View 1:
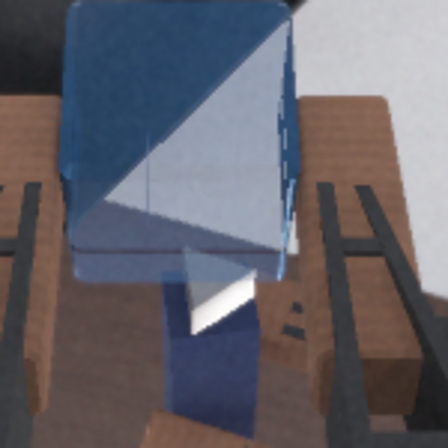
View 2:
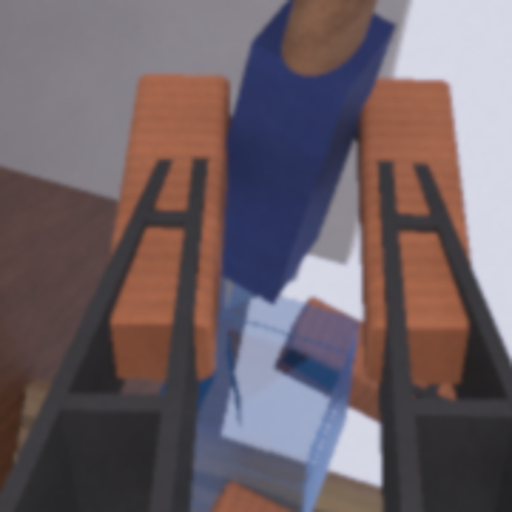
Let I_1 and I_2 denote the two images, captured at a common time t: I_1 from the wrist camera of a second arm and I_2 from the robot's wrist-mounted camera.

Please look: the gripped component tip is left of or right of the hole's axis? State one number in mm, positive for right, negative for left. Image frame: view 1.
3.9

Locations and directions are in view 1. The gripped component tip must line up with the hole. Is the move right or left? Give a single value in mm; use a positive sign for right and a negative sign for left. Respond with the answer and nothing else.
-3.9

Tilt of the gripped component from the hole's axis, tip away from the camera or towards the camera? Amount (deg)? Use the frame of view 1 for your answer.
10 deg away

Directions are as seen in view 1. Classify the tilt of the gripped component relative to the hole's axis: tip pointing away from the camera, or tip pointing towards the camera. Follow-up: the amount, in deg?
10 deg away

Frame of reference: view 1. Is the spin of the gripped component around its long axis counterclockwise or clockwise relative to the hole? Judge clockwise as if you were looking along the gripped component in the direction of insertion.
clockwise

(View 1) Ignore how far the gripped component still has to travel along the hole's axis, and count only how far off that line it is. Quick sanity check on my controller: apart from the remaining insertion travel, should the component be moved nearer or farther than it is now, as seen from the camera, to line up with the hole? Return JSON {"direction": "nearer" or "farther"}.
{"direction": "nearer"}

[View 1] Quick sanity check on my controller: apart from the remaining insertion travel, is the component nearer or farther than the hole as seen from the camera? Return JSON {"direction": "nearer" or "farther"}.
{"direction": "farther"}

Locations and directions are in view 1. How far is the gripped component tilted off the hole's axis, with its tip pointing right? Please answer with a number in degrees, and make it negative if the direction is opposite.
-1
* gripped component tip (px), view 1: (209, 273)
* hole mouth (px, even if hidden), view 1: (179, 196)
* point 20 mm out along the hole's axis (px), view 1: (179, 272)
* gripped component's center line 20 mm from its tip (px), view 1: (209, 358)
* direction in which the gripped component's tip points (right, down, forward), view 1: [-0.01, -0.68, -0.73]
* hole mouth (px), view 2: (260, 361)
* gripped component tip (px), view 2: (248, 277)
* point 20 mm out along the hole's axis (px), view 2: (264, 266)
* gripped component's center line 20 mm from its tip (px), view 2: (281, 174)
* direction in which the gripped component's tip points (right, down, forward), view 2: [-0.21, 0.68, 0.70]
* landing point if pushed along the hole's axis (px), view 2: (245, 383)
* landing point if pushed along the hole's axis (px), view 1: (213, 191)

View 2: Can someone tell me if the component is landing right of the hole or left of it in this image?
It's landing left of it.

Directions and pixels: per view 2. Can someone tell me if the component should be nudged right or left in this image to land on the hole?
It should be nudged right.
